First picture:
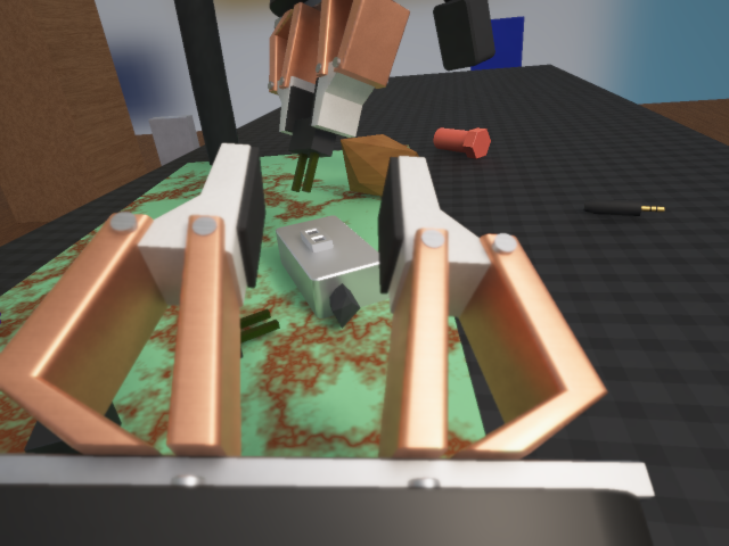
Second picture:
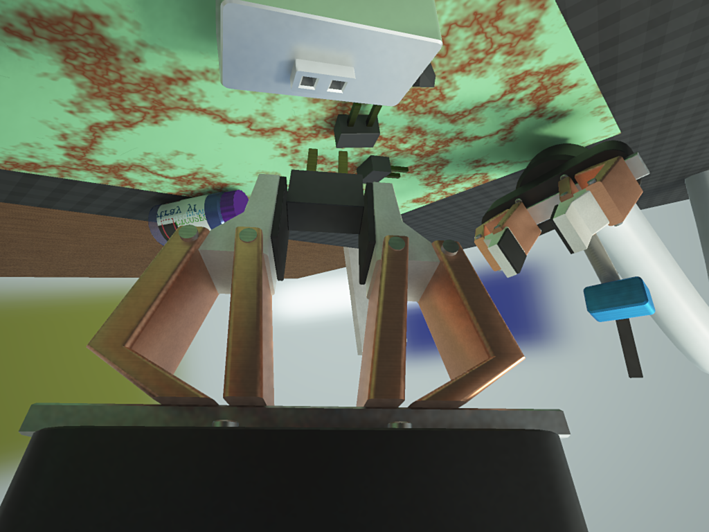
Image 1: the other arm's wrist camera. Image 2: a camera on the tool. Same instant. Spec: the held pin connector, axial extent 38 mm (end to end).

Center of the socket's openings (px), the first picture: (315, 235)
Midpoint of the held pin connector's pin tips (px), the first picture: (300, 191)
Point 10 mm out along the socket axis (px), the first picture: (313, 218)
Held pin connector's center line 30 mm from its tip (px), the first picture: (313, 137)
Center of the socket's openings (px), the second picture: (323, 84)
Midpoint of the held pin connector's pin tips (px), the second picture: (328, 153)
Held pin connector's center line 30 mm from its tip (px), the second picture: (325, 202)
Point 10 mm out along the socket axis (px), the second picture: (326, 107)
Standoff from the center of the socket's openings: 27 mm
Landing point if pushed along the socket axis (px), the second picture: (320, 92)
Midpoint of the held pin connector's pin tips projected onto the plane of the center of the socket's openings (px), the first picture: (307, 237)

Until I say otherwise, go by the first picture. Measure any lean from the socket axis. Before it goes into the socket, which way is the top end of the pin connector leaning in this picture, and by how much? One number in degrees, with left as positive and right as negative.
-22°

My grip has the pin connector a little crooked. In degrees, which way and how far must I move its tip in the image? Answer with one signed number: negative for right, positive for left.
-22°

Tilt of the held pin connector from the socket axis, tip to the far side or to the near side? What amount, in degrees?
Near side, 24°

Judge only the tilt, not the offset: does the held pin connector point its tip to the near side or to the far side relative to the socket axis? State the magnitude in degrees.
Near side, 24°

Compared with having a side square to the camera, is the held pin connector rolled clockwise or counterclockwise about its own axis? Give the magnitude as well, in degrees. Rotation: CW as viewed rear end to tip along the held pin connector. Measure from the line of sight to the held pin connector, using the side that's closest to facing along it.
Counterclockwise, 28°

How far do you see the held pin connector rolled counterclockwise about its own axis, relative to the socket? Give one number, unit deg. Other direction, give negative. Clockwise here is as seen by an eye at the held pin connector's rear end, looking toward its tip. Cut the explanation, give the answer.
13

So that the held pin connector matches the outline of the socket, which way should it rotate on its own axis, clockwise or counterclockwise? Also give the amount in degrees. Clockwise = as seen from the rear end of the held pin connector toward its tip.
Clockwise, 13°

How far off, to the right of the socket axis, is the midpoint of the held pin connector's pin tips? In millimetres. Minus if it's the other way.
-5

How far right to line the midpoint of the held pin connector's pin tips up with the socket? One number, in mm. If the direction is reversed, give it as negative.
5

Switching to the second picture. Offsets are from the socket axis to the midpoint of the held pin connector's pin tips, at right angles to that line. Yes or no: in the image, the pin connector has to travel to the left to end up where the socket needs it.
No

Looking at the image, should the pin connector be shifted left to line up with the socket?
No
